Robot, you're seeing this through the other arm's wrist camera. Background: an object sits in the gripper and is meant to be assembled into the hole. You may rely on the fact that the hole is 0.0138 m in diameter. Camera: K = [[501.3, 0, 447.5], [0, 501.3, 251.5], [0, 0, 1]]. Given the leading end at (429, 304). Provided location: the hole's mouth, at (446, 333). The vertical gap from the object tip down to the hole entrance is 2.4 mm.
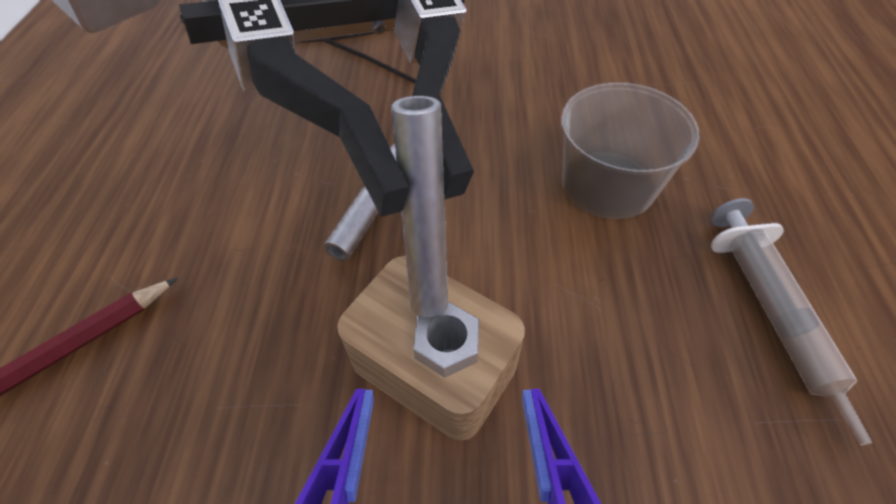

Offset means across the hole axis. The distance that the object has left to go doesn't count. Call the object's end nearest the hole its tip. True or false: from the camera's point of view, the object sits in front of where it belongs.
False

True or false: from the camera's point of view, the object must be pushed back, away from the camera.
False

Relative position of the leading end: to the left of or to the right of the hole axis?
Left

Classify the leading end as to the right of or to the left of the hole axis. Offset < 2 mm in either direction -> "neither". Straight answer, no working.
Left

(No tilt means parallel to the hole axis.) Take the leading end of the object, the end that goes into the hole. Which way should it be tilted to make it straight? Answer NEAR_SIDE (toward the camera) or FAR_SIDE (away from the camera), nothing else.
FAR_SIDE

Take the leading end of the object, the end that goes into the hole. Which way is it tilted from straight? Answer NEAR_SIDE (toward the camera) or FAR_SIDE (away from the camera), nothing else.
NEAR_SIDE

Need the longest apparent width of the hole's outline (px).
41

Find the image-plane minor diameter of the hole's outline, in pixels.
37

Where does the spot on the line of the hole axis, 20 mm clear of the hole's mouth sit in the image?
(445, 303)

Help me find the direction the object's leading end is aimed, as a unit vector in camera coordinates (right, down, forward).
[0.03, 0.81, 0.59]

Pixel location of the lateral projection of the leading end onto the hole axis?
(446, 330)

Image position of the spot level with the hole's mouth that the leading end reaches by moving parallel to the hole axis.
(429, 307)

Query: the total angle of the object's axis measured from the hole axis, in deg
18.2
